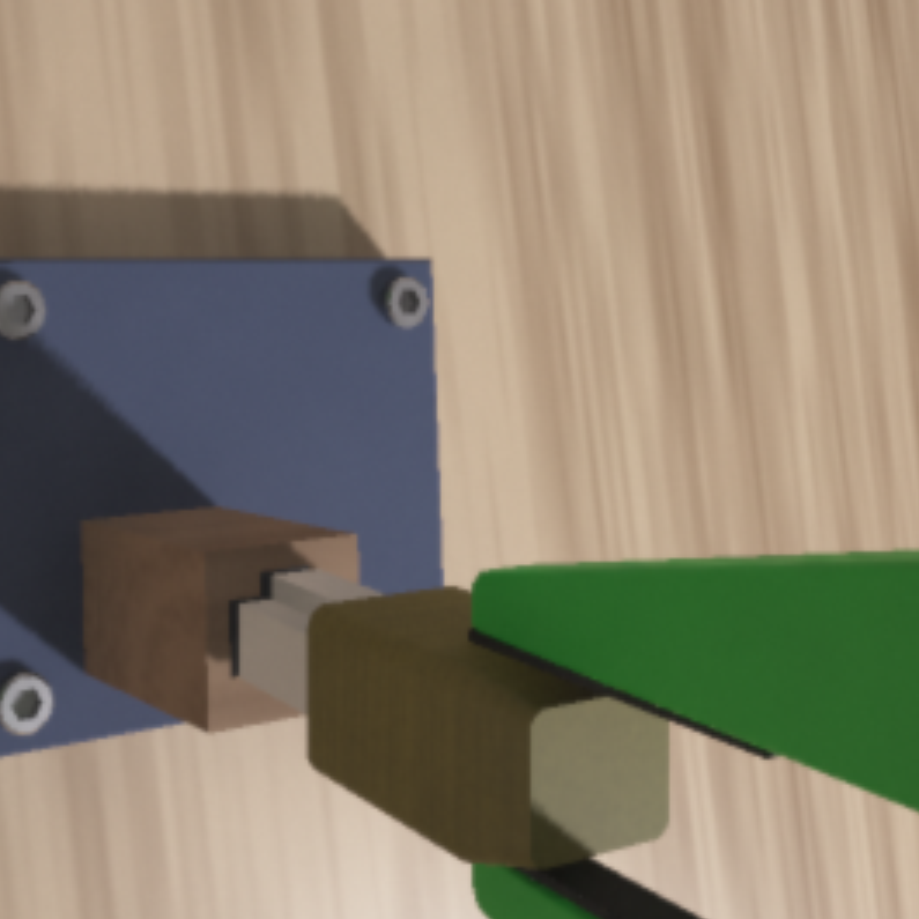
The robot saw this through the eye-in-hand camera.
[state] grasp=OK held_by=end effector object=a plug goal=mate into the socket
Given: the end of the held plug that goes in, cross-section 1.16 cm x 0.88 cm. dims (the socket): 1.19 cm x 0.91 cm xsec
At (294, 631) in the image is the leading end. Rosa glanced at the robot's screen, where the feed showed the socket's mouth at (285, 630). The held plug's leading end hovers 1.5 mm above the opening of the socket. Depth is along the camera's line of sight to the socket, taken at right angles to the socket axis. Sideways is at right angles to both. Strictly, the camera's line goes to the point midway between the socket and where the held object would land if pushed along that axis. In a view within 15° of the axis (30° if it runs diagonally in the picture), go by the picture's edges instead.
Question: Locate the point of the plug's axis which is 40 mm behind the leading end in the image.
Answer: (594, 772)
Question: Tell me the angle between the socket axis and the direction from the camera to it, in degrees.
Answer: 33°
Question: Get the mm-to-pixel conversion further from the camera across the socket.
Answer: 9.1
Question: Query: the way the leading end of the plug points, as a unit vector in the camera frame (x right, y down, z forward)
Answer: [-0.48, 0.00, 0.88]
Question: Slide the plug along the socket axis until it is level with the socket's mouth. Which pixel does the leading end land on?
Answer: (285, 628)
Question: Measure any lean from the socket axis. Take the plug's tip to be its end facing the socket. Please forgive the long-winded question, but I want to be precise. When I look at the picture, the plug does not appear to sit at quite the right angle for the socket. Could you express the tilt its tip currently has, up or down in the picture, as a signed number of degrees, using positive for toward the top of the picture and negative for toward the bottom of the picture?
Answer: +4°
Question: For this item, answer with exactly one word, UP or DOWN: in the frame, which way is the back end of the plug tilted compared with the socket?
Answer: DOWN
